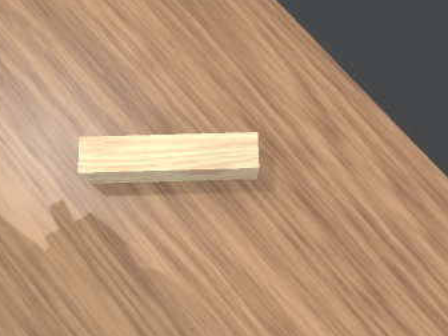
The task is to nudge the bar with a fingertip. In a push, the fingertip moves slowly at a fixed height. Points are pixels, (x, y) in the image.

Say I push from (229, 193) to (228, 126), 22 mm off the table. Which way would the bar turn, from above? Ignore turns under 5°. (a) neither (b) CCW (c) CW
b
